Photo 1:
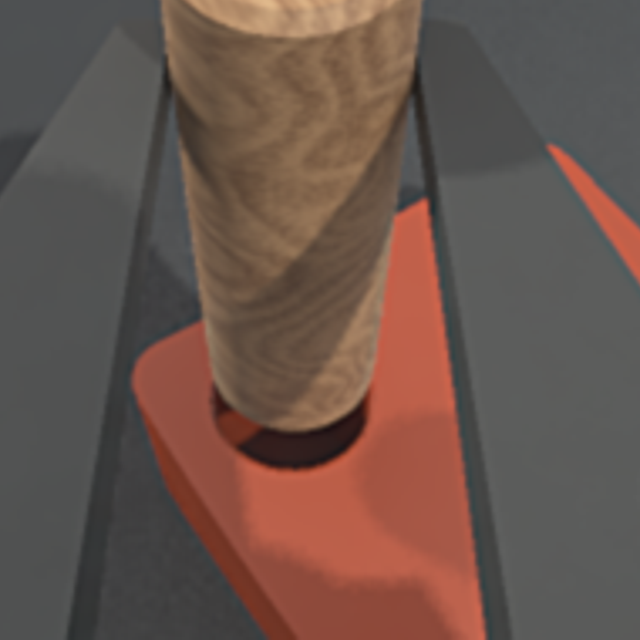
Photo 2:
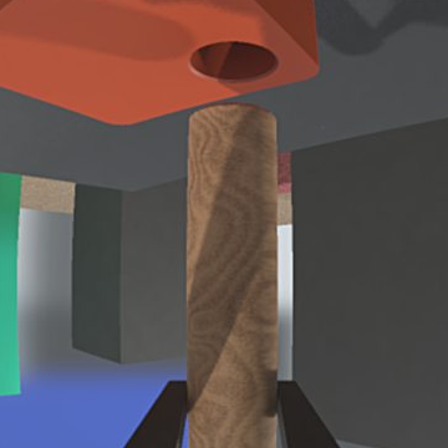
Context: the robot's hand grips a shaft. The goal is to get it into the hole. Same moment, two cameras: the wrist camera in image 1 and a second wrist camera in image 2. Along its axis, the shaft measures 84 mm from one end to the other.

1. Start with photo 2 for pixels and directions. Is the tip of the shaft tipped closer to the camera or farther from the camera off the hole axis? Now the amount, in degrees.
0.4 deg closer
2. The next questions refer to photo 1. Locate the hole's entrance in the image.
(293, 399)
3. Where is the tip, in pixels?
(292, 361)
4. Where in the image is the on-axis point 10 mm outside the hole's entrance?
(292, 373)
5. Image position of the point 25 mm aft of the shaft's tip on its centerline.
(292, 277)
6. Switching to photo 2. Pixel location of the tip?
(232, 115)
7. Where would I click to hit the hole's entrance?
(232, 64)
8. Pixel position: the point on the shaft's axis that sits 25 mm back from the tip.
(232, 219)
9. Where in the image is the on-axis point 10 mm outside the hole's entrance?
(232, 100)
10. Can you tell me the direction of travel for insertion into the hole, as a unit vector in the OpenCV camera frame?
[0.00, -1.00, 0.10]
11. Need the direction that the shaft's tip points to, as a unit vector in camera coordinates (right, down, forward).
[0.00, -1.00, 0.09]
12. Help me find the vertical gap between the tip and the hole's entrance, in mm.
14.0
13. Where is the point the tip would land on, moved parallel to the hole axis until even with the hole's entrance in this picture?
(232, 64)
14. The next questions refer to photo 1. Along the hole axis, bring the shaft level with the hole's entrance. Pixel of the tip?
(292, 397)
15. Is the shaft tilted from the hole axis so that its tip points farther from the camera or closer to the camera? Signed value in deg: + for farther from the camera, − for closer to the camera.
-0.4
